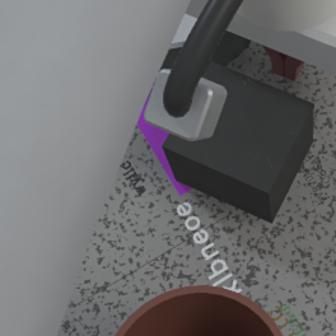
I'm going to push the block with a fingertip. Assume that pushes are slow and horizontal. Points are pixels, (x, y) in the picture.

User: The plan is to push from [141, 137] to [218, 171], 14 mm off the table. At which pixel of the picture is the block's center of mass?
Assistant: [242, 143]

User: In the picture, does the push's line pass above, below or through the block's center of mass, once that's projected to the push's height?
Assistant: Below it

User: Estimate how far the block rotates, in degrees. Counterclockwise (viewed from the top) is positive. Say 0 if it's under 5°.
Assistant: 20
